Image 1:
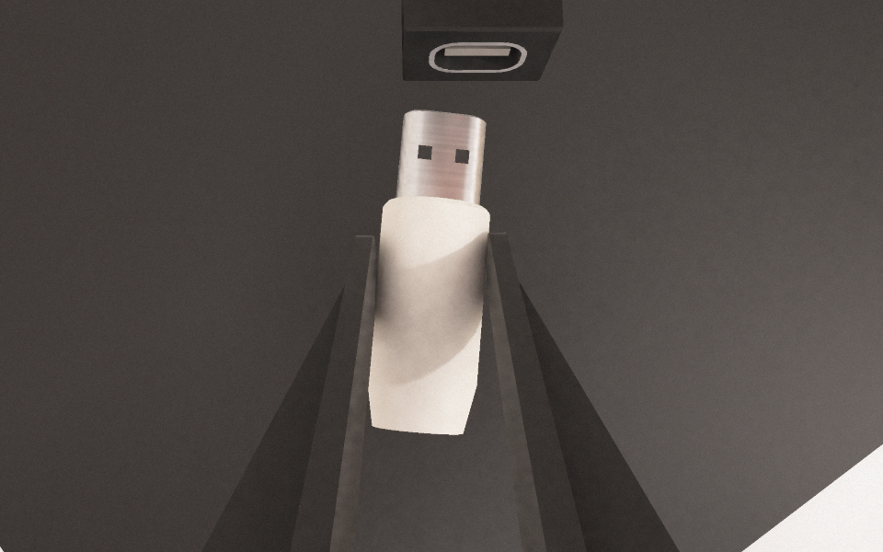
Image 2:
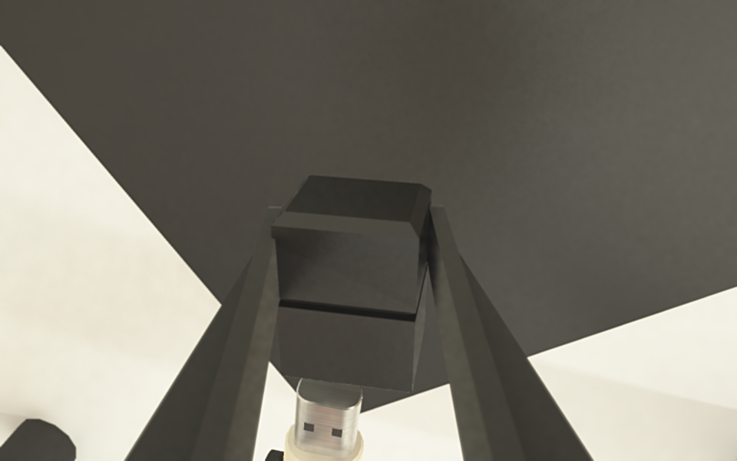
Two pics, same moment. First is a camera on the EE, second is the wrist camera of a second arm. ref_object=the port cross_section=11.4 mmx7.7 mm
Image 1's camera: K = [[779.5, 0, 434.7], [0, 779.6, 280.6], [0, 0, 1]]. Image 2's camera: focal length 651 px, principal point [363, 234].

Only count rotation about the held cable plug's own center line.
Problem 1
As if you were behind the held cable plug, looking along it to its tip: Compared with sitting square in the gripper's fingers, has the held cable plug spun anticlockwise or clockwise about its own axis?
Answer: clockwise
